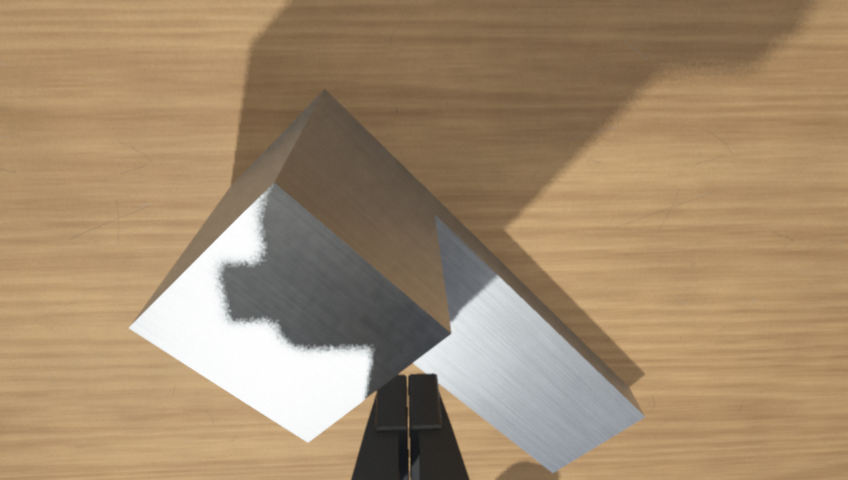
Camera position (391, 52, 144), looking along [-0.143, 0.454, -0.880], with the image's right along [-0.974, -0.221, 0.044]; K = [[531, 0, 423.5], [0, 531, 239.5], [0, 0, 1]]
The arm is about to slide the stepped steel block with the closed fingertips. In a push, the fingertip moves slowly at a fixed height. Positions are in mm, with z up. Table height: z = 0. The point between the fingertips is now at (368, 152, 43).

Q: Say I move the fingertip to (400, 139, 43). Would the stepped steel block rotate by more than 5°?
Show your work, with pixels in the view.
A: The push goes from (408, 402) to (286, 346).
In the view, it goes mostly left.
The center of mass is at (398, 290). Projected to the push's height, it's at (398, 334).
The push's line passes below the center of mass.
Pushing left, below the center of mass, turns it clockwise.
Answer: Yes

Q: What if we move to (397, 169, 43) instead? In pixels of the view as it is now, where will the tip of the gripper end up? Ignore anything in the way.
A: (286, 435)

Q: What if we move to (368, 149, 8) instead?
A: (408, 313)
